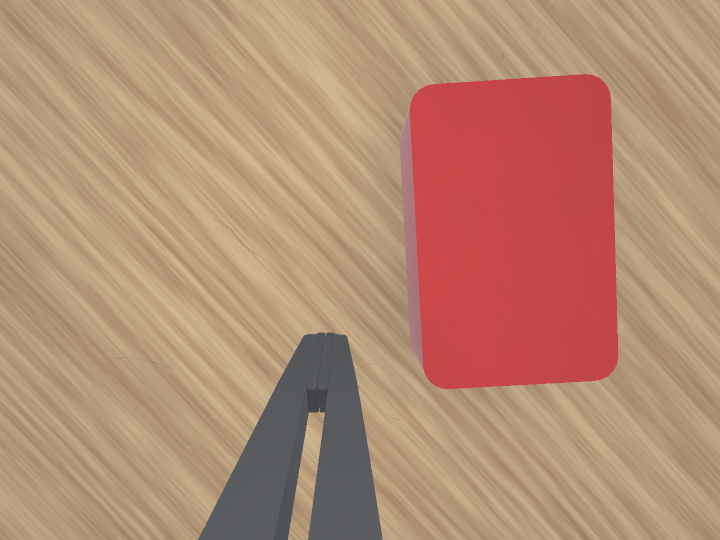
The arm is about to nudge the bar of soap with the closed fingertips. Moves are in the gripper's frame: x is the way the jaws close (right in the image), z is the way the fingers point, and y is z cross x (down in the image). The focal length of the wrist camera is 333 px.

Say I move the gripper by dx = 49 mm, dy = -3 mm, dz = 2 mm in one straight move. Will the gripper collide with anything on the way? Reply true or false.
true

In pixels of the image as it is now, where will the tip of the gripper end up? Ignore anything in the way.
(500, 332)
